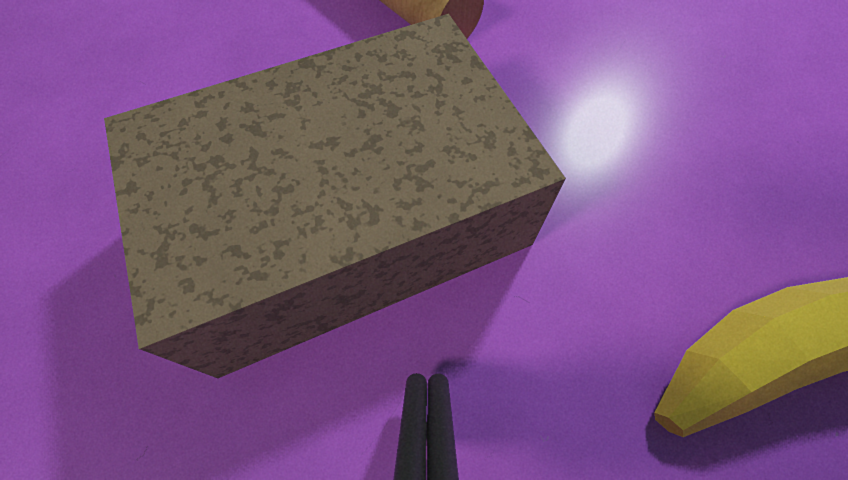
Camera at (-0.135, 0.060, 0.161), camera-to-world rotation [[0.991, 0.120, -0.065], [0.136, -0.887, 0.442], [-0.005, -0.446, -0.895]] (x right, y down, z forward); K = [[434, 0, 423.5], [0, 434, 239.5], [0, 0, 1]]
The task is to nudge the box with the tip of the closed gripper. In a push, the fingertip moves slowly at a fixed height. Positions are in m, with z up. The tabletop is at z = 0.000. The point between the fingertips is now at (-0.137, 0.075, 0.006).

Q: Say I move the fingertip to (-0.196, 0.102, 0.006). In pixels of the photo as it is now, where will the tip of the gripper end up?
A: (279, 306)

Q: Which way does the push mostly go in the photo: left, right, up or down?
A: left

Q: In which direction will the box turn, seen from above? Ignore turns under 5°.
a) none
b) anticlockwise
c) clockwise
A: c
